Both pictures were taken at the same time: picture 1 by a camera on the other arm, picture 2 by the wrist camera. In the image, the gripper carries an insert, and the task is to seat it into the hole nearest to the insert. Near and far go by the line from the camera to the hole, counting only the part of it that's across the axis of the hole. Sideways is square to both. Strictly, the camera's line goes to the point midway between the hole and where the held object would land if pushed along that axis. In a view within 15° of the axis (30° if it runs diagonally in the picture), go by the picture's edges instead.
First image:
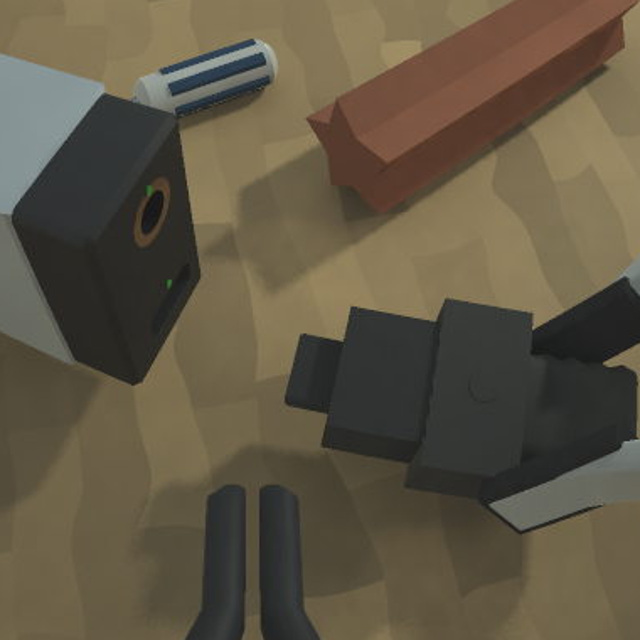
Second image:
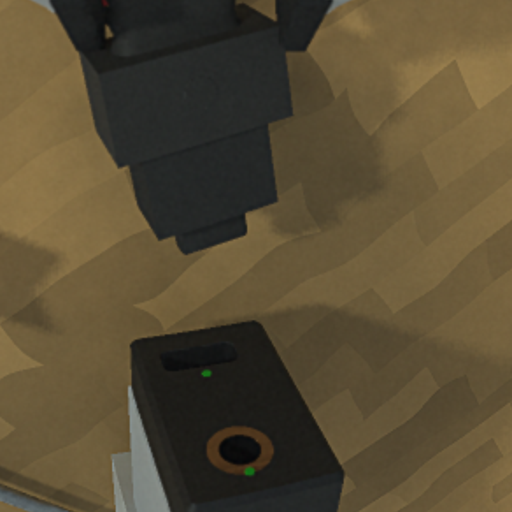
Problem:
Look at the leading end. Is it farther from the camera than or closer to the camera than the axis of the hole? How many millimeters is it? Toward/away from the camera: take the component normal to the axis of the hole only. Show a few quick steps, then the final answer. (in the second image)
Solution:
The second image: leading end at (212, 240), hole at (199, 356)
The first image: leading end at (292, 368), hole at (171, 299)
Let g be the gap along the axis, d the offset away from the second image's camera, and s the offset to the right in the second image
s ≈ 2.5 mm
In the second image it looks 26.8 mm out along the axis: 0.75 g + 0.66 d - 0.01 s = 26.8
In the first image it looks 5.3 mm across the axis (down is positive): 0.68 d + 0.73 s = 5.3
Solving: g = 31.3 mm, d = 5.1 mm
Answer: farther, 5.1 mm

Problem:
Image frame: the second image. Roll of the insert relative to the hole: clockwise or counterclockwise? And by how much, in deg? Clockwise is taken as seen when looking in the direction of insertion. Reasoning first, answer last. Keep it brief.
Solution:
Across its leading end, its midline runs from (180, 250) to (243, 229)
Matched to the hole, that would run from (180, 249) to (244, 231)
So it's rolled about 4° counterclockwise
Answer: counterclockwise, 4°

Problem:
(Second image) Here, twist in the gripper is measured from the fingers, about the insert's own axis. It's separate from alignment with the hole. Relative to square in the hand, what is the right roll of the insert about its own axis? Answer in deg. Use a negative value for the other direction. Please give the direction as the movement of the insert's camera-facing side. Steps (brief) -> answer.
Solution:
Across its leading end, its midline runs from (180, 250) to (243, 229)
Square in the fingers, that would run from (179, 244) to (246, 235)
So it's rolled about 19° right
Answer: 19

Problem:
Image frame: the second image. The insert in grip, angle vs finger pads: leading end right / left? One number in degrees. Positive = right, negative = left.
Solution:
9

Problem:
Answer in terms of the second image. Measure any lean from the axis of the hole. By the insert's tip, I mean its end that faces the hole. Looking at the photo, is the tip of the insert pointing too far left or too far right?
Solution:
It's pointing too far right.

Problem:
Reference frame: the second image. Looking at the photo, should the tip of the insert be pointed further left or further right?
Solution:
It should be pointed further left.

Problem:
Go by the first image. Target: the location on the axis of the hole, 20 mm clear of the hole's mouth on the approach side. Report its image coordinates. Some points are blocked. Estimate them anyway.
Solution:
(252, 329)

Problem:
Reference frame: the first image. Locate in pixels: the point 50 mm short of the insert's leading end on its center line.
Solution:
(514, 408)

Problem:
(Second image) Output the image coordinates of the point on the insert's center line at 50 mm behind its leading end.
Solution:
(176, 35)

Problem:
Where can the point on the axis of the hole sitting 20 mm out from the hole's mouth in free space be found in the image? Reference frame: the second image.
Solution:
(200, 291)

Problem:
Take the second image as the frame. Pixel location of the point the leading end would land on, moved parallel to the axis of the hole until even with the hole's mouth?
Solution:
(209, 343)

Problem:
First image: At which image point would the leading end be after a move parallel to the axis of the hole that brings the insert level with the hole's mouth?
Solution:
(166, 321)

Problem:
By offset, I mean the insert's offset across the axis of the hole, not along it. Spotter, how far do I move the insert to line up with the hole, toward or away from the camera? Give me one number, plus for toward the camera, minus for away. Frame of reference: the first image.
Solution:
+2.1 mm

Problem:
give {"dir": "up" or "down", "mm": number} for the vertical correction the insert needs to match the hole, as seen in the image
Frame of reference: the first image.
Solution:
{"dir": "up", "mm": 5.2}

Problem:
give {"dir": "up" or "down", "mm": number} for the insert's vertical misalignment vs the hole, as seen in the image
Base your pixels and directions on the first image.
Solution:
{"dir": "down", "mm": 5.2}
